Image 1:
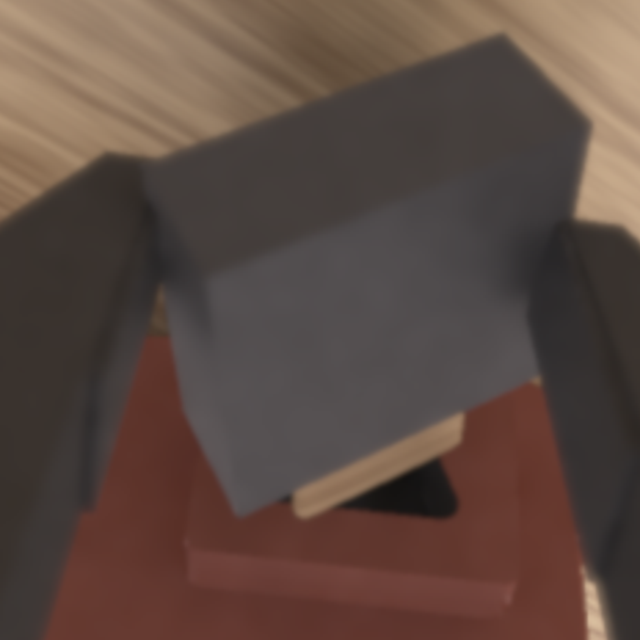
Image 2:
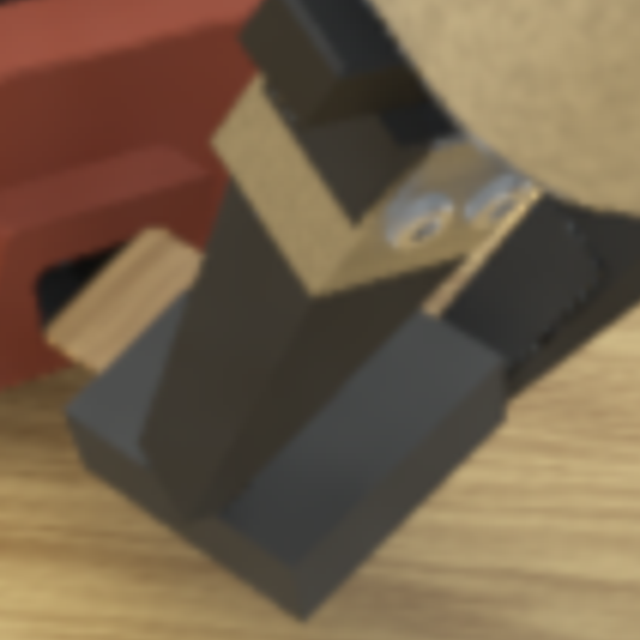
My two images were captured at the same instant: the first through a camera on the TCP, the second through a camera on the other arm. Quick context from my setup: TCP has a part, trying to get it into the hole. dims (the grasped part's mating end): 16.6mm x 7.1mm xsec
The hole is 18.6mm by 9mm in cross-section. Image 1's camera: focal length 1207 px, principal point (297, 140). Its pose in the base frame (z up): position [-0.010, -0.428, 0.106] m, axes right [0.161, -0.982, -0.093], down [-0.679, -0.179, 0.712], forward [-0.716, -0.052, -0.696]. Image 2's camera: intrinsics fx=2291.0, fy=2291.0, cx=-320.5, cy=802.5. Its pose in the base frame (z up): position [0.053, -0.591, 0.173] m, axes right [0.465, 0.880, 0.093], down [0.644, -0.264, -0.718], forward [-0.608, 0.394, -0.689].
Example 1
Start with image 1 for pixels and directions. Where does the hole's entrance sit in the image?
(357, 464)

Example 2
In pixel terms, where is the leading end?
(363, 451)

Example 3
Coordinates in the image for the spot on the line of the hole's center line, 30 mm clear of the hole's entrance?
(390, 259)

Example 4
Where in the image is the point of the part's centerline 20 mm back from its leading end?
(366, 318)

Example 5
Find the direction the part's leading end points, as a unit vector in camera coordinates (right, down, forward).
[0.03, 0.71, 0.71]

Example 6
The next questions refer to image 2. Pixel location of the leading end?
(103, 297)

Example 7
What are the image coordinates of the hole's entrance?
(94, 285)

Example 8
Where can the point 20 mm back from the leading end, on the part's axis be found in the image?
(247, 392)

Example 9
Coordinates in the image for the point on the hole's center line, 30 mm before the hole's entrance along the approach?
(300, 434)

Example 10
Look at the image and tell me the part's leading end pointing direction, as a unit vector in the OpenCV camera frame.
[-0.62, -0.59, 0.52]

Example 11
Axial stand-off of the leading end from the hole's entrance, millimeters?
1.8 mm

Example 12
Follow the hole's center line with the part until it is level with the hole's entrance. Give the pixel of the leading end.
(91, 289)

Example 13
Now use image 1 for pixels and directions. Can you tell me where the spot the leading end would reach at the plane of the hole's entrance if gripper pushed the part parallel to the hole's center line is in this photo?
(362, 462)

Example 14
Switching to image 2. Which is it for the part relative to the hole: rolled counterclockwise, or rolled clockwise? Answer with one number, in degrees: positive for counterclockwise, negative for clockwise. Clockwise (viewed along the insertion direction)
+31.9

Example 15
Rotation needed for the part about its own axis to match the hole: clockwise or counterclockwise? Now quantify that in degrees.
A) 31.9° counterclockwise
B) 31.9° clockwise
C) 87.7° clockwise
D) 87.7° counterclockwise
B

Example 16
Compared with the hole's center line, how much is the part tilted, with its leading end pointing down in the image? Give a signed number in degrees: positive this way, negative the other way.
+2.3

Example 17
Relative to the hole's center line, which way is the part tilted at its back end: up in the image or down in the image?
Up

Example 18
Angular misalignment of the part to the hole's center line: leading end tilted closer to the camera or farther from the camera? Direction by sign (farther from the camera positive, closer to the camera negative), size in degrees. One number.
-3.7

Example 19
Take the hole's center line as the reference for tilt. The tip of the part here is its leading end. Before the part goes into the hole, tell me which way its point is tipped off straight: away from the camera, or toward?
Toward

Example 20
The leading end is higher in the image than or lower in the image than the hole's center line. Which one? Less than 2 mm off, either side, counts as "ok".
ok

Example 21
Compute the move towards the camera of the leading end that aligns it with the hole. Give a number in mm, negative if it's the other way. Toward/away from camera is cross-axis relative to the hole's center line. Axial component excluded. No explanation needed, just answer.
-0.1

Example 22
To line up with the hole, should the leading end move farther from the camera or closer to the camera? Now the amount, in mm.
0.1 mm farther
